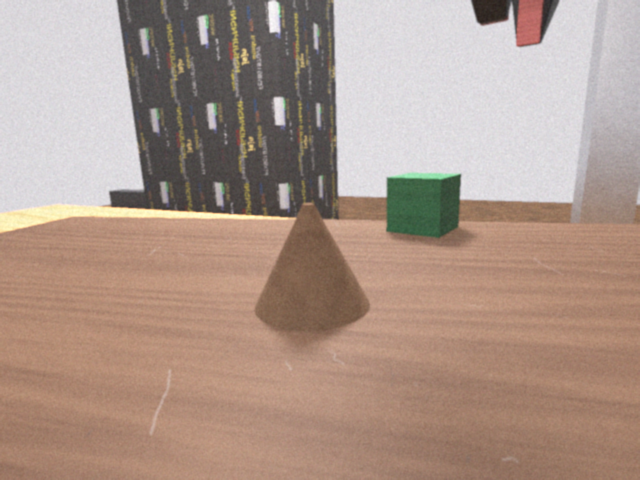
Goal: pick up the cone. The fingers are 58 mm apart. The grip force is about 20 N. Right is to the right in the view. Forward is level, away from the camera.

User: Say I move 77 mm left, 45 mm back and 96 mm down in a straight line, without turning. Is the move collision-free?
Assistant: Yes
